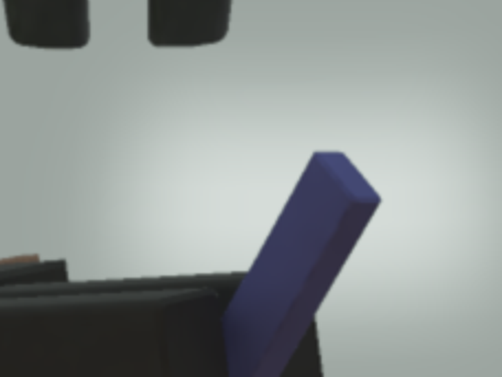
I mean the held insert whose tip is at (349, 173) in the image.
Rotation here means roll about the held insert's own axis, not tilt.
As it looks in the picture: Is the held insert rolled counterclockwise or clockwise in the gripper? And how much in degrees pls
clockwise, 12°
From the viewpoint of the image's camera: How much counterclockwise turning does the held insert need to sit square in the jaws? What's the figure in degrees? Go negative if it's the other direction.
12
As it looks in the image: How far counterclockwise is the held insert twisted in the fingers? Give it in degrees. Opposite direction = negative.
-12
